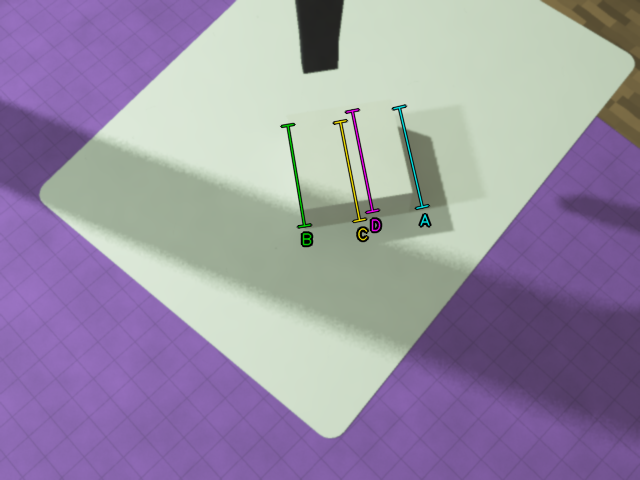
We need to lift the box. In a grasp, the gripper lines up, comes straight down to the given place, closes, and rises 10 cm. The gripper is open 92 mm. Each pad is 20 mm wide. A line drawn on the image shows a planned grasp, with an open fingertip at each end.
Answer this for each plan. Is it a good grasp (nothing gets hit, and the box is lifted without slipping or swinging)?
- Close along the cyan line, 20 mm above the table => No
